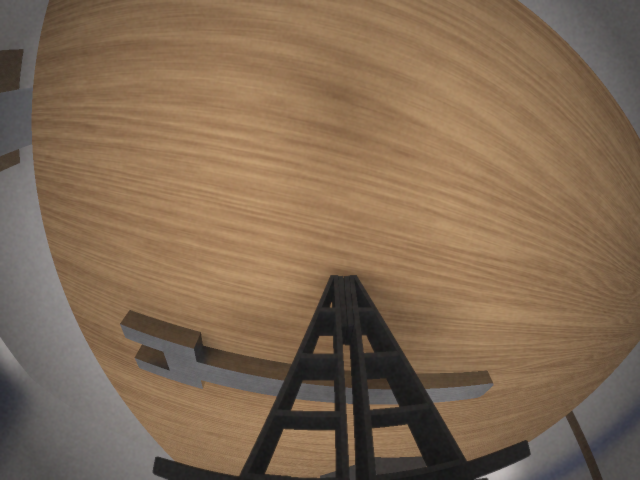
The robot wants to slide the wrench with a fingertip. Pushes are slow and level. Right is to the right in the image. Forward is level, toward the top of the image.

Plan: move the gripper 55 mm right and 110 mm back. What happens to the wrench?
It slides, and turns clockwise by about 15° (seen from above).

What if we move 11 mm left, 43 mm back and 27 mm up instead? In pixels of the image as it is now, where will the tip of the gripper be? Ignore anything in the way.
(316, 396)
